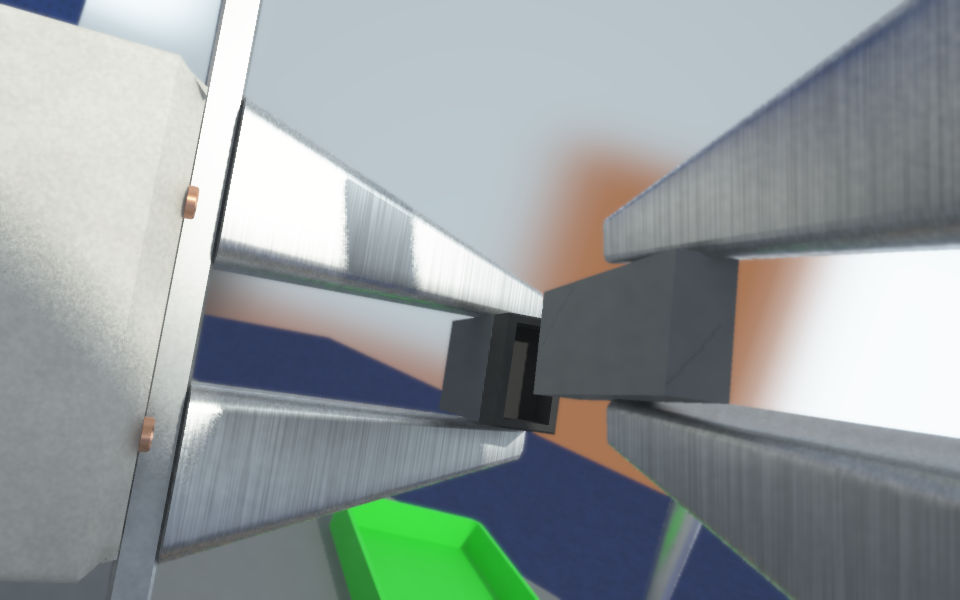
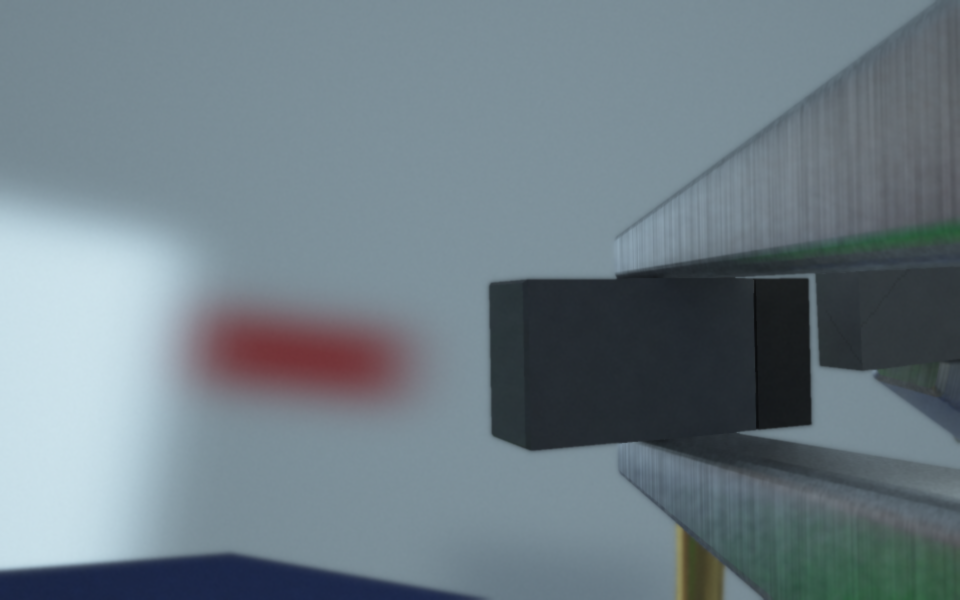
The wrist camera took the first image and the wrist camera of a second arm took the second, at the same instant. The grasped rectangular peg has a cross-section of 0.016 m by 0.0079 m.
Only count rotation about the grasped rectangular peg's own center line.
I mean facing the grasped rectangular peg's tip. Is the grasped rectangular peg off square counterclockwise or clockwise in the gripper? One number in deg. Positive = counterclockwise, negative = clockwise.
10
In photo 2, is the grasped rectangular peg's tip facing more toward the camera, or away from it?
Toward
